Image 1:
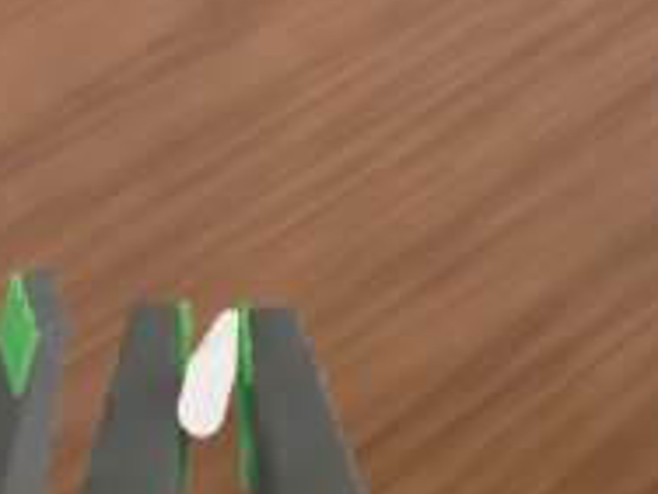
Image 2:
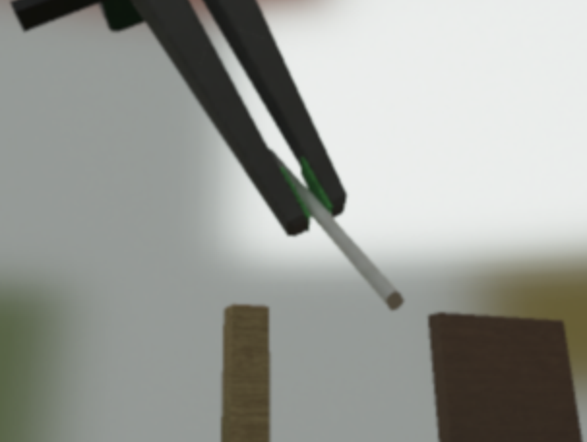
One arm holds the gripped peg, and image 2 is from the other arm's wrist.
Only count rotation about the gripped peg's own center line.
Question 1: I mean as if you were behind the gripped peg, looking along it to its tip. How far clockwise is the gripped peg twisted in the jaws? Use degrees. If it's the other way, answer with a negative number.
+14
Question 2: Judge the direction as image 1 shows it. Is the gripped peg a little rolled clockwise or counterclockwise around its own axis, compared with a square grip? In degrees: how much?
clockwise, 14°
